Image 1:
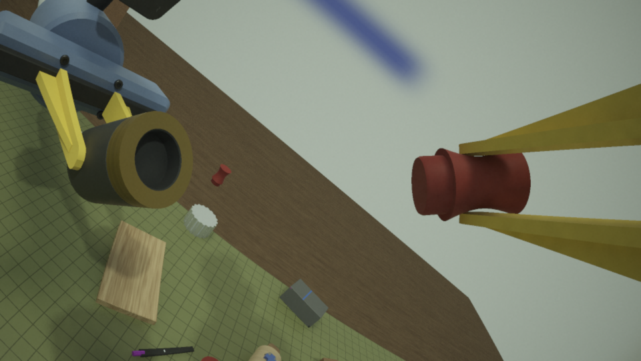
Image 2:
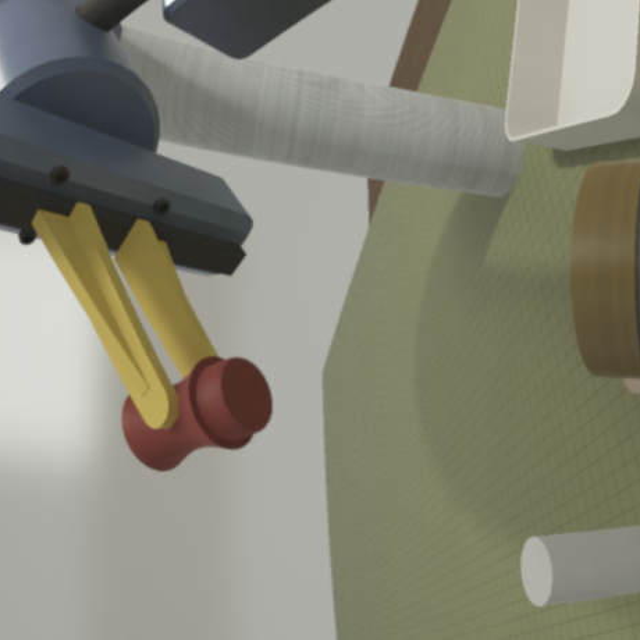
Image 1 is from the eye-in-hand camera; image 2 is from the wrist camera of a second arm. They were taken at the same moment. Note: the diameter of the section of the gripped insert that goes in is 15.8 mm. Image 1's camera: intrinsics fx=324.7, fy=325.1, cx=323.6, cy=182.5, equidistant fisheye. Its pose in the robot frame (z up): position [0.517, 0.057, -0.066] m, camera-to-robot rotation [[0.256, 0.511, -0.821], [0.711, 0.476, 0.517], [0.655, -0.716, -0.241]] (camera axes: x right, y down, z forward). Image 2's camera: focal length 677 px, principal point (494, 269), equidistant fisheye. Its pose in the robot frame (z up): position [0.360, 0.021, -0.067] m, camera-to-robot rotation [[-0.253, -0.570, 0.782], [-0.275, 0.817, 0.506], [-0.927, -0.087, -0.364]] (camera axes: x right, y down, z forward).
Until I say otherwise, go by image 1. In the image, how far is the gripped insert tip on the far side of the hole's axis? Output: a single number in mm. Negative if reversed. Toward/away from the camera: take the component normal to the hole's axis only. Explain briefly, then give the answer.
Image 1: tip at (418, 185), hole at (159, 159)
Image 2: tip at (247, 393), hole at (602, 269)
Let g be the gap along the axis, d the offset away from image 1's camera, and s the offset downward in image 1
s ≈ 9.1 mm
In image 1 it looks 61.5 mm out along the axis: 0.62 g + 0.78 d - 0.06 s = 61.5
In image 2 it looks 67.4 mm out along the axis: 0.97 g + 0.05 d - 0.25 s = 67.4
Solving: g = 70.6 mm, d = 23.4 mm
Answer: 23.4
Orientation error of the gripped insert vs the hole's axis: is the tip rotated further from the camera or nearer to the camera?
Nearer
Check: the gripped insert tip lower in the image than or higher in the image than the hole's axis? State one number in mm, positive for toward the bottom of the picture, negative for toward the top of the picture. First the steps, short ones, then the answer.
Tip at (418, 185), hole at (159, 159)
Gap along the axis ≈ 70.9 mm
Pushed straight in, it lands at (209, 186)
Its miss has a component of 27.9 px toward the bottom of the picture
Scale that way ≈ 3.06 px/mm
Offset = 27.9 / 3.06 = 9.1 mm
Answer: 9.1
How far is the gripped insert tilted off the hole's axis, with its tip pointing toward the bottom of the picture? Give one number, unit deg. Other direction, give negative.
2
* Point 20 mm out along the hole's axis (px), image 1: (205, 155)
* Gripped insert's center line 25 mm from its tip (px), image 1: (500, 181)
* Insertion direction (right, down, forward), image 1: [-0.92, 0.00, 0.38]
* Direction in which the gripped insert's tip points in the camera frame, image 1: [-1.00, 0.05, 0.01]
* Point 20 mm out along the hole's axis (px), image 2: (471, 269)
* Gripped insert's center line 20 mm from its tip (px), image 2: (182, 418)
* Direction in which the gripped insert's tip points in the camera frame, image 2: [0.89, -0.36, -0.28]
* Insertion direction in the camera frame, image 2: [0.91, 0.00, -0.40]
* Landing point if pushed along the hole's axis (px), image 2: (607, 435)
